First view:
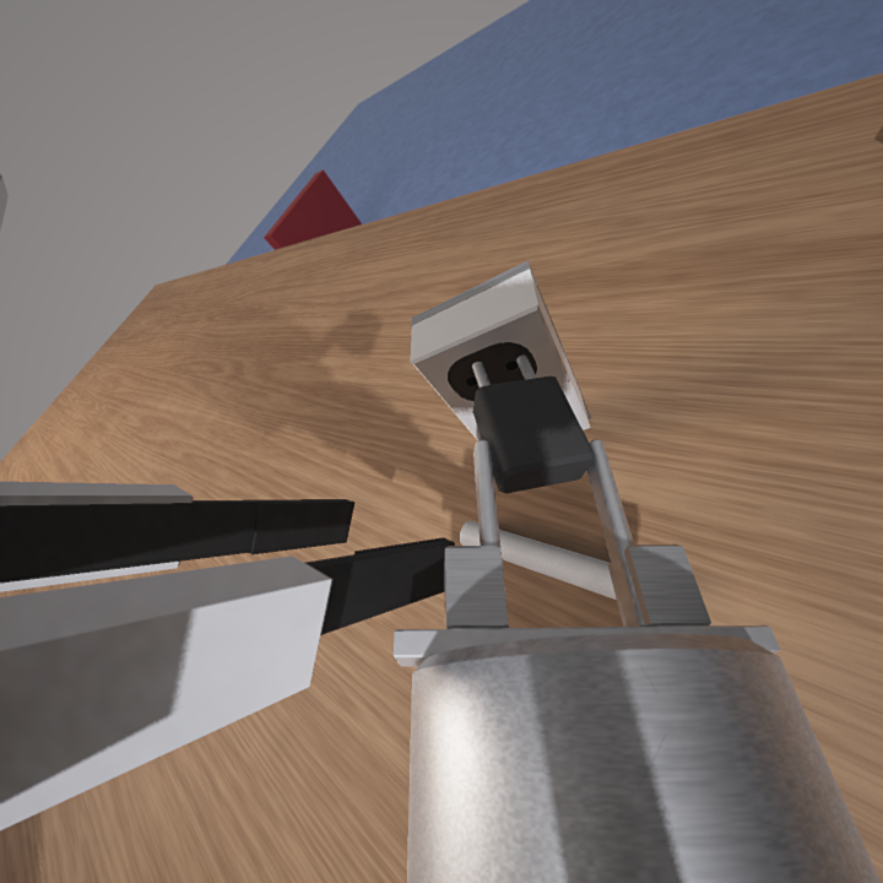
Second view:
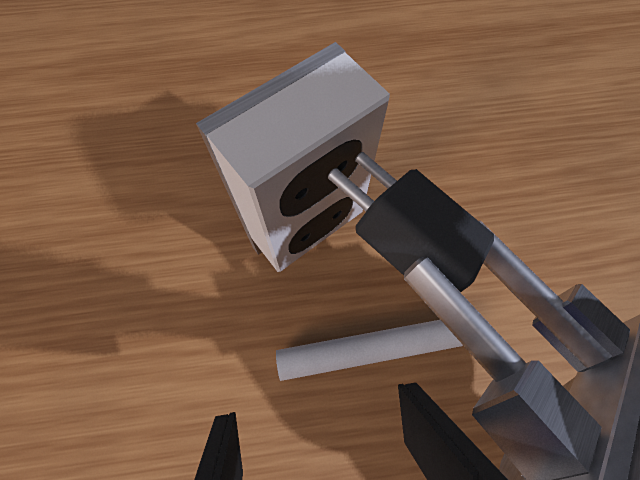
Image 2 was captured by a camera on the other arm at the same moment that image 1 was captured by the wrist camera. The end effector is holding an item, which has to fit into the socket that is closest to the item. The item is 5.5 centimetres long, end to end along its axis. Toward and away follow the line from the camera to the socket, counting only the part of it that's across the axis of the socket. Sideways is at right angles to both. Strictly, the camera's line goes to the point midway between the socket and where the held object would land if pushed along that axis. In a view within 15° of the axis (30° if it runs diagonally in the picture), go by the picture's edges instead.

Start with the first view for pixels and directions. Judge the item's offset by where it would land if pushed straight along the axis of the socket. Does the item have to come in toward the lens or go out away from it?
out
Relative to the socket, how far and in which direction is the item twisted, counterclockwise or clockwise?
It's twisted 30° clockwise.
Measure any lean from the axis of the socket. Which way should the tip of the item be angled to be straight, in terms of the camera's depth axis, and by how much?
Away from the camera, 4°
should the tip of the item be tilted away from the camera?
yes
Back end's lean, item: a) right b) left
a
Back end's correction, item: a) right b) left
b
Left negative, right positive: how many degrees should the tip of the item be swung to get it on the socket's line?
11°
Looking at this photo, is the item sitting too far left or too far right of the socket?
It's sitting too far right.
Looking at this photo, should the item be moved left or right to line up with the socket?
It should be moved left.
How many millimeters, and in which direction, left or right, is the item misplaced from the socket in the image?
4 mm, right
